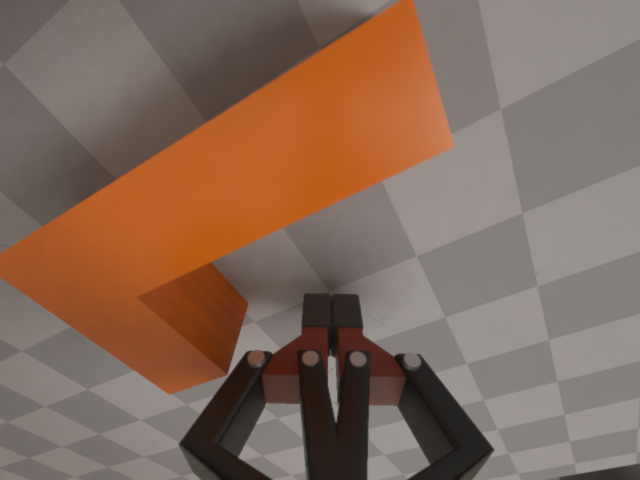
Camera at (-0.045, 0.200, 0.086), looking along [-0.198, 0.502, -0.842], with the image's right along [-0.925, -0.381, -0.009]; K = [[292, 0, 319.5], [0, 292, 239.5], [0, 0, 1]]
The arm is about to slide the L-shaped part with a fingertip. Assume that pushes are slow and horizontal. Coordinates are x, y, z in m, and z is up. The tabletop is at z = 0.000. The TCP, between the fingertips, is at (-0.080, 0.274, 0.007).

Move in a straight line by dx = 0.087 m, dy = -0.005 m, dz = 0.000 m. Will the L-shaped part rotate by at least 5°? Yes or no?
Yes

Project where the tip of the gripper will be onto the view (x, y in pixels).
(79, 222)

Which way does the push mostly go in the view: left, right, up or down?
left

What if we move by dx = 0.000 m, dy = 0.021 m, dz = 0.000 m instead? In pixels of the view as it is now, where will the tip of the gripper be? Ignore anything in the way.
(310, 343)
